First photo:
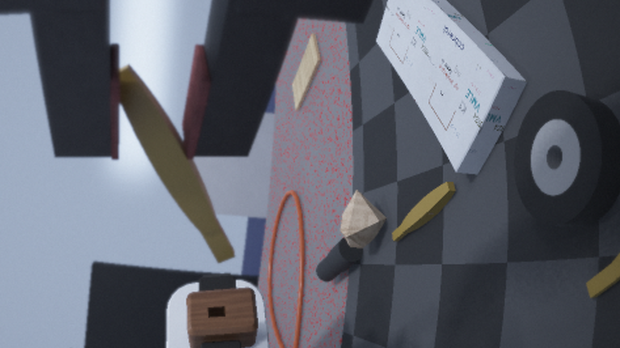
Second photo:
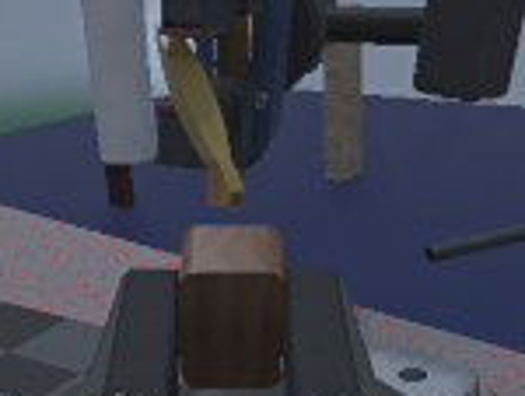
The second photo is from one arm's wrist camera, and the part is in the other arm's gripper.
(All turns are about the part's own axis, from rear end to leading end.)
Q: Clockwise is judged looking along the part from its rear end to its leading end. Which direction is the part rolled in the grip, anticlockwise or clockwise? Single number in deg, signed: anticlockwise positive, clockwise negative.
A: -8.6
